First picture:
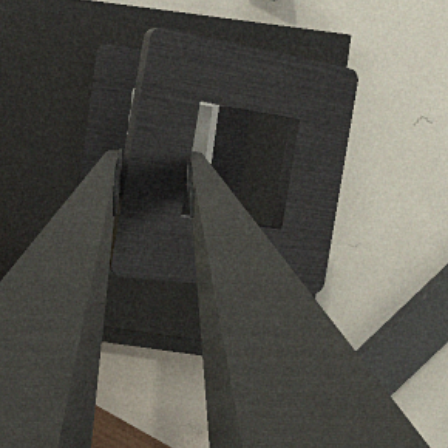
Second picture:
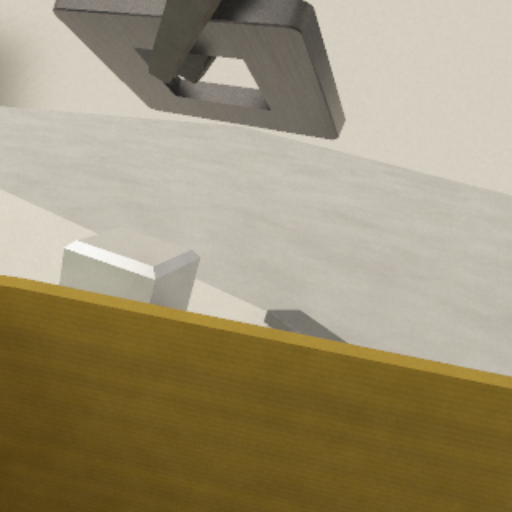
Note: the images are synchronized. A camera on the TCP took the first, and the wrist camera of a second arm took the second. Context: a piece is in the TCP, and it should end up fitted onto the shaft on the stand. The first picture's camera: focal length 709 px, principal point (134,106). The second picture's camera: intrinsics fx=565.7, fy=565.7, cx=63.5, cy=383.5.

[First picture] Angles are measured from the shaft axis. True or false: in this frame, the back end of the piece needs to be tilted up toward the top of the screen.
True
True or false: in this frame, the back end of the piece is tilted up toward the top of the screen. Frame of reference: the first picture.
False
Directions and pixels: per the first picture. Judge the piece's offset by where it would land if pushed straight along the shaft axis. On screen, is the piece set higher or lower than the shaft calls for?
lower
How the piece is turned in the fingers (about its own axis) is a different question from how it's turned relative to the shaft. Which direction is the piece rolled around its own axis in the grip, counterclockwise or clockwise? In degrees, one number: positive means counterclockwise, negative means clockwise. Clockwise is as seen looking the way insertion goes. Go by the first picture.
-10
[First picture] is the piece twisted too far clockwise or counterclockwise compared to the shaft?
clockwise
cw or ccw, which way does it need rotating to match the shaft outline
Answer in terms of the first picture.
ccw
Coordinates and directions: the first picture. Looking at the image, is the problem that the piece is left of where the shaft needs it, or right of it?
It's right of it.
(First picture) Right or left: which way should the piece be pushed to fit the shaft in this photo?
It should be pushed to the left.
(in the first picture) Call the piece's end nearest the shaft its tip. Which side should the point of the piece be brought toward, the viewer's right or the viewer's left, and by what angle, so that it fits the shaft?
The viewer's right, 21°
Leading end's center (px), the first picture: (233,164)
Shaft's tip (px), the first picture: (170,138)
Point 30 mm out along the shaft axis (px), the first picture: (174,144)
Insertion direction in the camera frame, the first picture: [0.02, -0.01, 1.00]
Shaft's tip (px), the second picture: (135,245)
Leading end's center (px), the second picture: (204,80)
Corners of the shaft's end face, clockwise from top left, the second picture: (76,240), (120,227), (192,249), (153,266)
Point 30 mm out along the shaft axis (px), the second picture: (161,113)
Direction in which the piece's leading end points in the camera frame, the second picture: [-0.31, 0.92, 0.21]
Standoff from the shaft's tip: 37.2 mm
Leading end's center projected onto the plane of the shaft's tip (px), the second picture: (168,238)
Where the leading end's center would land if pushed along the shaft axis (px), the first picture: (217,153)
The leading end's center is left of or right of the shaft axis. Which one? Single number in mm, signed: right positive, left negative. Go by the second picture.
+8.0
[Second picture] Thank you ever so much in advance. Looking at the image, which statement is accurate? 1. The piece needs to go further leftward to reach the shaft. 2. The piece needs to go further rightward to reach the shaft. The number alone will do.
1
